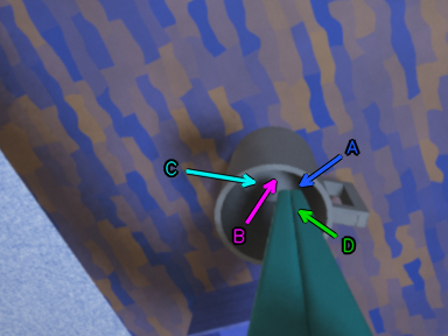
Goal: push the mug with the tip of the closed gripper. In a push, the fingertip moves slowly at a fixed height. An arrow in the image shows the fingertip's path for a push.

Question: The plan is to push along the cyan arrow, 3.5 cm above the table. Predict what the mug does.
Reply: It slides along with almost no turn.
